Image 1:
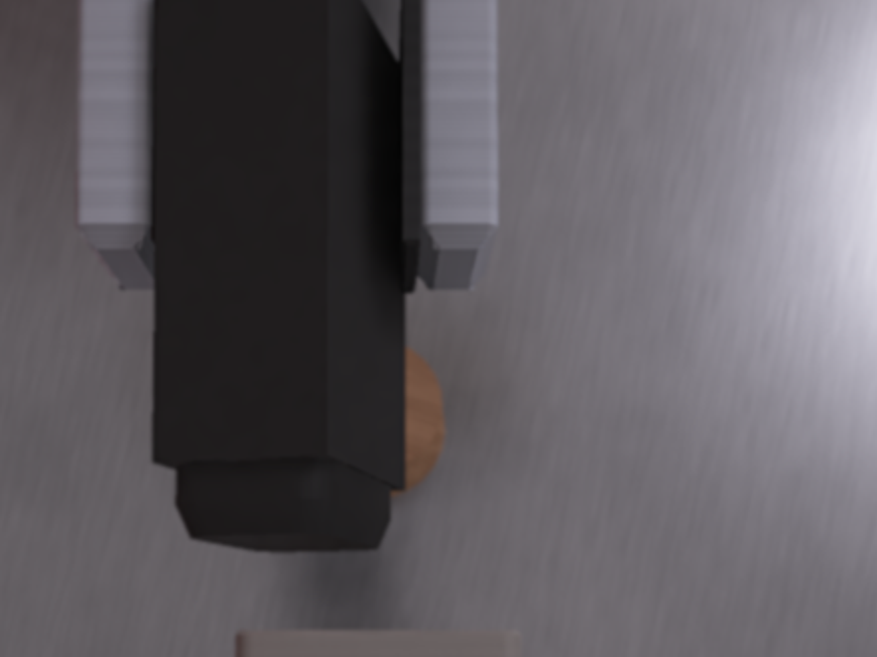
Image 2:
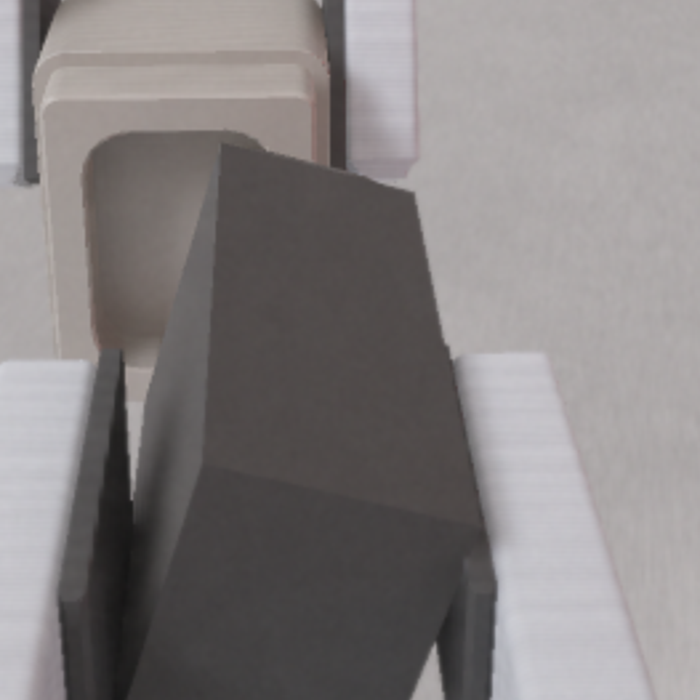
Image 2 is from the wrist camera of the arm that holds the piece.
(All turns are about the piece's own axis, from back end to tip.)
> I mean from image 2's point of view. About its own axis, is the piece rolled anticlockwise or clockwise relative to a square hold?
clockwise
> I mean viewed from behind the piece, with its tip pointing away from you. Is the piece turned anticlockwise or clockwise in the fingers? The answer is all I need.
clockwise
